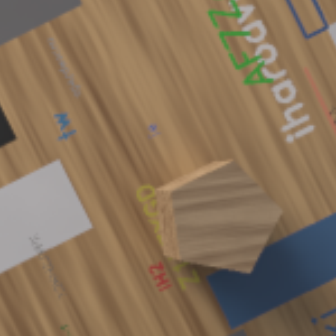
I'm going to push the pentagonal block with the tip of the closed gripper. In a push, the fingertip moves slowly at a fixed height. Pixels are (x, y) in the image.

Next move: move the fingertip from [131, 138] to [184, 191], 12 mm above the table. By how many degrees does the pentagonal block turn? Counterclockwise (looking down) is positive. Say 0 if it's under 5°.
0
